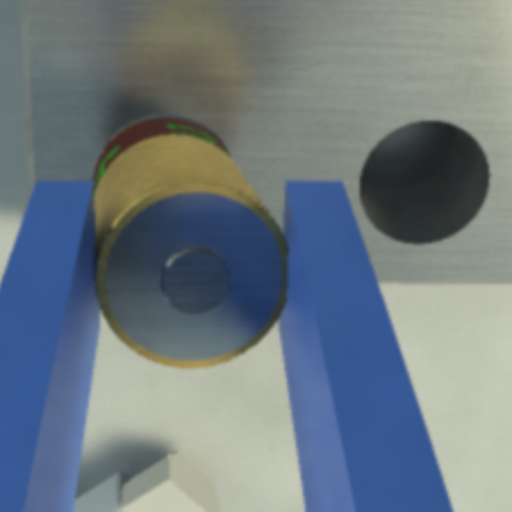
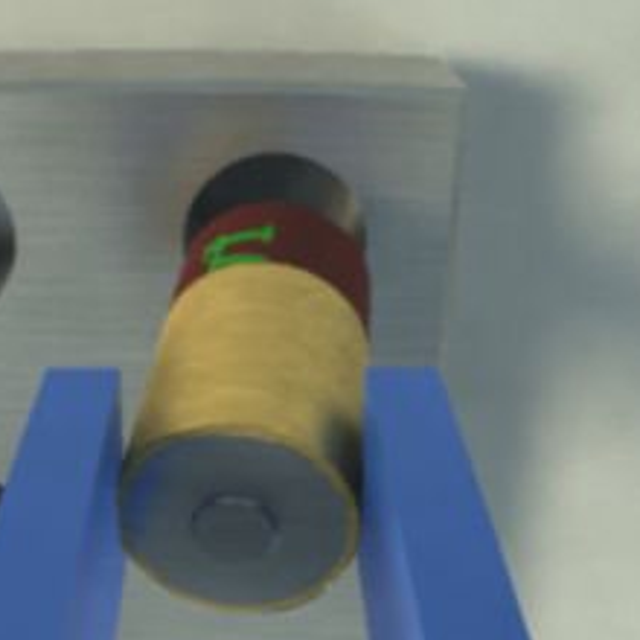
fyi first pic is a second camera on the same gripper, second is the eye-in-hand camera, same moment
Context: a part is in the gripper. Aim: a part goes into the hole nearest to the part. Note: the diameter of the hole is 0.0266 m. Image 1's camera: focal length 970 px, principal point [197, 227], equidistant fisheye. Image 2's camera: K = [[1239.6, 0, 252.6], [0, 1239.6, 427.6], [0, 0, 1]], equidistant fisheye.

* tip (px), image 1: [164, 188]
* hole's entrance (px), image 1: [165, 179]
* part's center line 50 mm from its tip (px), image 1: [194, 279]
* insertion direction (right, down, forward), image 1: [-0.01, -0.44, 0.90]
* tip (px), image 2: [275, 286]
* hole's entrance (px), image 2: [274, 242]
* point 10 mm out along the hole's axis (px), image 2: [276, 264]
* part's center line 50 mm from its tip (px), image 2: [235, 525]
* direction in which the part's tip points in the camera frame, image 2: [0.10, -0.59, 0.80]
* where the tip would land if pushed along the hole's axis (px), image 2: [274, 261]
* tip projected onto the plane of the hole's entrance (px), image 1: [165, 165]
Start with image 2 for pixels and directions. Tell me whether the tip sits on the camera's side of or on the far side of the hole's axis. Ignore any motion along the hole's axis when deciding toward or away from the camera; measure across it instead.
far side
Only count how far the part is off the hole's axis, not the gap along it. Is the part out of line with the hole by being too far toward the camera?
No
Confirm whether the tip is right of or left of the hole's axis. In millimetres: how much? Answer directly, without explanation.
left, 0.3 mm
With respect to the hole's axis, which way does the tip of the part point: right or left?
right
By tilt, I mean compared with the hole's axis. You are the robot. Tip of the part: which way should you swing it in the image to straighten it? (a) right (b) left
b
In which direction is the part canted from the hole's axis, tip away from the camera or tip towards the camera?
towards
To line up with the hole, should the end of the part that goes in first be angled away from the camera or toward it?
away
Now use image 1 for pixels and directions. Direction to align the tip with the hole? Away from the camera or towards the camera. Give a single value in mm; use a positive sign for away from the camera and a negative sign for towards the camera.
3.0
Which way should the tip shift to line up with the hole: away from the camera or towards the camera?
away
